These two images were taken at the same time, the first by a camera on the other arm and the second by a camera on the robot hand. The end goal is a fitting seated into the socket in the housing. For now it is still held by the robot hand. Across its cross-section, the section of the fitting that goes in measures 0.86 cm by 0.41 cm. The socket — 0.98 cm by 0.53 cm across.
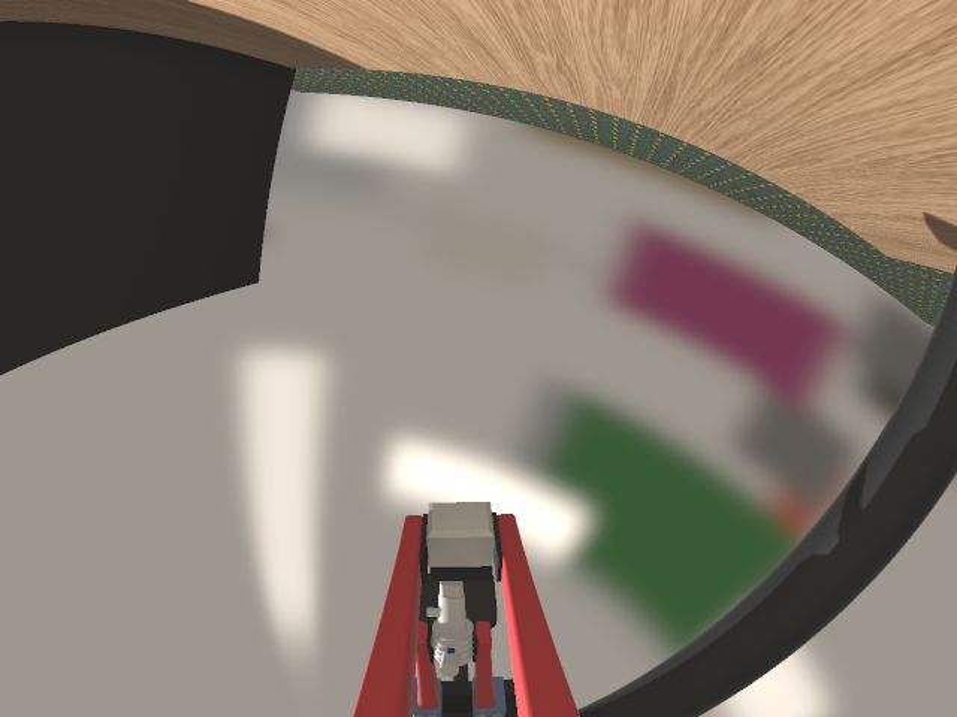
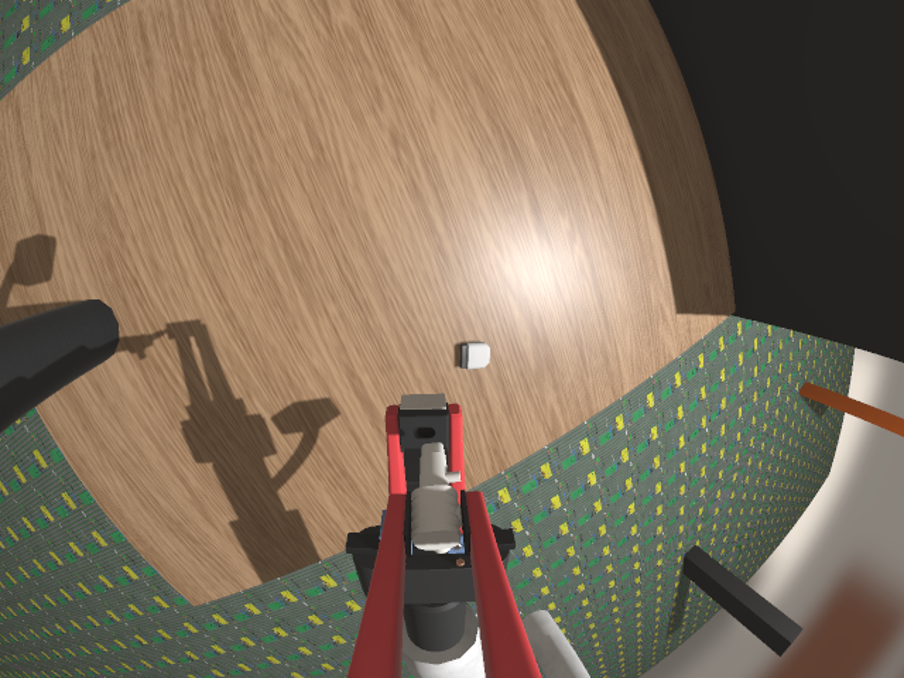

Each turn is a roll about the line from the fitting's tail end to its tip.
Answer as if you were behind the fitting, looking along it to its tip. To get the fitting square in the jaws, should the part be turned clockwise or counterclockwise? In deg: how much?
7 degrees clockwise
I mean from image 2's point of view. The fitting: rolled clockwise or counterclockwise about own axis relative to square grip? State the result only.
counterclockwise
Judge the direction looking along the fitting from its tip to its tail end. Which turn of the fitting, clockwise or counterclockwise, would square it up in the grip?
counterclockwise
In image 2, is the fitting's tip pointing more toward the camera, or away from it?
away
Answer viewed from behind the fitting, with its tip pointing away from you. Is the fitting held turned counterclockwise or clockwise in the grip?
counterclockwise
